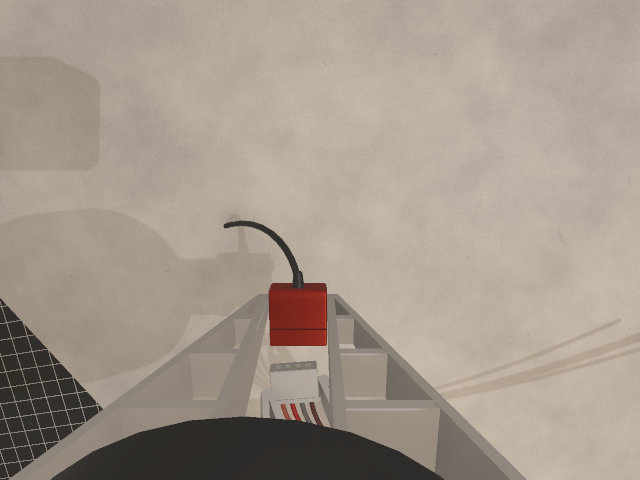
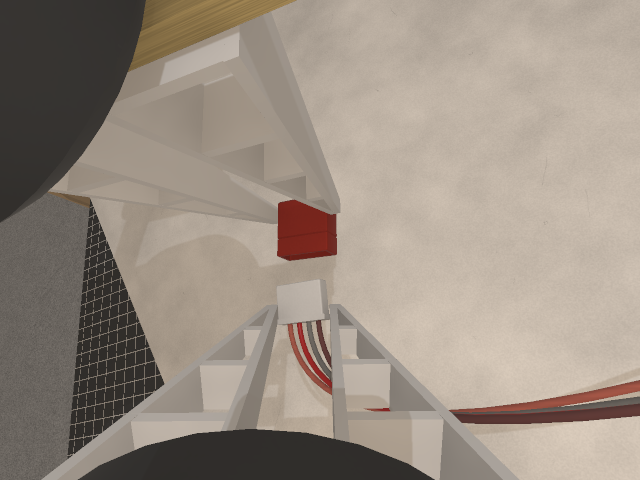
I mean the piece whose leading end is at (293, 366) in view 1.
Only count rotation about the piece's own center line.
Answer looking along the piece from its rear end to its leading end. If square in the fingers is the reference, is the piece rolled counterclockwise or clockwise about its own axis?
counterclockwise
